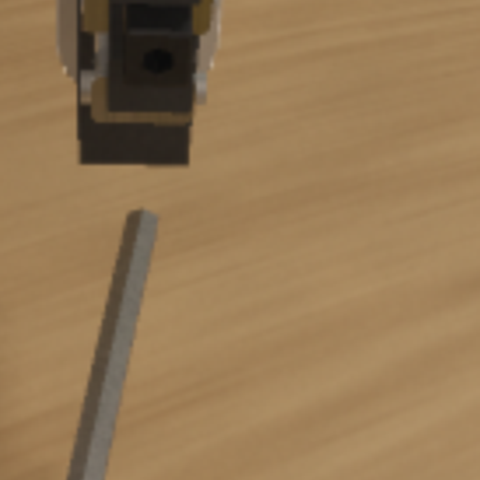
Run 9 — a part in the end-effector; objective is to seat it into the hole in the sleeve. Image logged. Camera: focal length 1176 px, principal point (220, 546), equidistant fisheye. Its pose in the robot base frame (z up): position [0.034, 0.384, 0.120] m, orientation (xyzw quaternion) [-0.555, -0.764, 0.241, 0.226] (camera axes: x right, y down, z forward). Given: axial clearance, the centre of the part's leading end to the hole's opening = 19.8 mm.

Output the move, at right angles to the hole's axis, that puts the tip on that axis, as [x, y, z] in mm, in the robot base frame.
[0.0, 1.7, 3.9]
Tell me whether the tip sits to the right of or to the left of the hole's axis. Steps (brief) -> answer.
Tip at (143, 218), hole at (158, 61)
Gap along the axis ≈ 19.8 mm
Pushed straight in, it lands at (141, 89)
Its miss has a component of 17.5 px to the left
Scale that way ≈ 9.53 px/mm
Offset = 17.5 / 9.53 = 1.8 mm
=> left
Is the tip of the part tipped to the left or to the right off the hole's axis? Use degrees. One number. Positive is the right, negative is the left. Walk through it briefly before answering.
Tip at (143, 218)
20 mm back along its center line: (103, 395)
If it were straight, that would be at (147, 384)
The difference has a component of 44.2 px to the left
At about 11.7 px/mm, that's 44.2 / 11.7 = 3.8 mm
Its back end leans asin(3.8 / 20) = 11° that way, so its tip points to the right
=> +11
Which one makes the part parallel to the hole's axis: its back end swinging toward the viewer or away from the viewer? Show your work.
If it were straight, the part would be seen about 45° from end-on
It's seen about 51° from end-on
Its back end leans 51 - 45 = 6° away from the viewer, so its tip points toward the viewer
=> toward
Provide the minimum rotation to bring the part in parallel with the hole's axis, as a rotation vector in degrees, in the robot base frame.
[4, -5, 10]
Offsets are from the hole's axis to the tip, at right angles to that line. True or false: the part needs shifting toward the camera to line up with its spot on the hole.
True
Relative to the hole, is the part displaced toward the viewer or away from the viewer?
Away from the viewer
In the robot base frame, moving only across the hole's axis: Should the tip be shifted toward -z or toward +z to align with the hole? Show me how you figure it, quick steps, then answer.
Move to the right ≈ 1.8 mm, along [-0.34, 0.94, 0.06]
Move away from the viewer ≈ -3.8 mm, along [-0.17, 0.01, -0.99]
z: 1.8 × 0.06 + -3.8 × -0.99 = 3.9 mm
=> +z
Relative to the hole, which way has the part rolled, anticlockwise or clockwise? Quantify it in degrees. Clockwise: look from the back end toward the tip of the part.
Hard to tell from this view: probably between 14° clockwise and 18° anticlockwise. A closer look or another angle would help.
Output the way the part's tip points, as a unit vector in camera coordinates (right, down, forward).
[0.14, -0.90, 0.40]
